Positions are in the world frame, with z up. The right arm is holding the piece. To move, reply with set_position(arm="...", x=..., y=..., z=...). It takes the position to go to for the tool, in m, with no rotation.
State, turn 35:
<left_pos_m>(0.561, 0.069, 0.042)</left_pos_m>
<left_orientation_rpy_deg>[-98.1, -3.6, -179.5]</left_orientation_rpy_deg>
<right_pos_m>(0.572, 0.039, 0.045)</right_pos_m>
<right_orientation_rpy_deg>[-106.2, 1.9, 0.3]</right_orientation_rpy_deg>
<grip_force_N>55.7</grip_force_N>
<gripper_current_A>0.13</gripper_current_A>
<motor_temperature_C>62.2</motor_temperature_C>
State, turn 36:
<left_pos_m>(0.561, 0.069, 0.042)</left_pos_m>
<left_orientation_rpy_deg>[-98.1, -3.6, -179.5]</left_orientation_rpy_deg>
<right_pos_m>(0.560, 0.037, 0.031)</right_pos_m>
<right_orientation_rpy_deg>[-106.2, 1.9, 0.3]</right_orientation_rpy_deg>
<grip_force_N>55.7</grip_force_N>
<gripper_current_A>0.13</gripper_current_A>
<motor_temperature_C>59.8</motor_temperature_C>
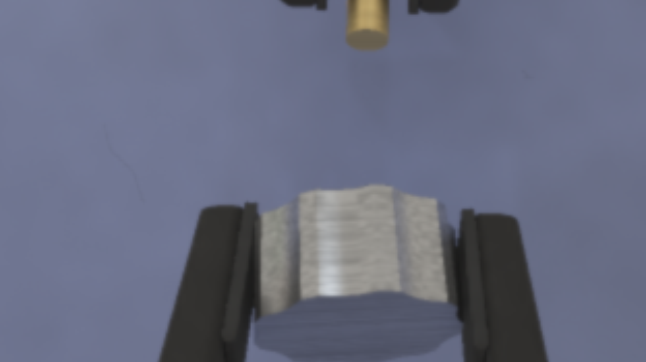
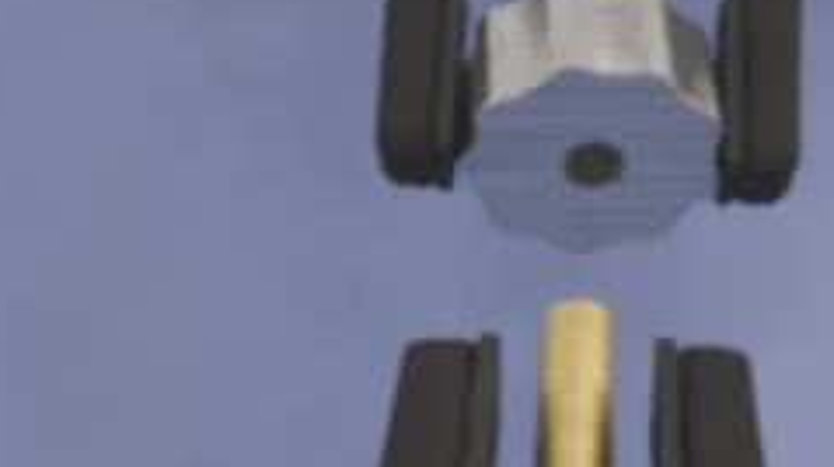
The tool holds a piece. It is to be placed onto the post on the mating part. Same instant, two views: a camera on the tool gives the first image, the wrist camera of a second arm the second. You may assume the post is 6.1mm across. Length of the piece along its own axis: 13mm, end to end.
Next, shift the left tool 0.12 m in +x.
set_position(arm="left", x=0.681, y=0.069, z=0.042)
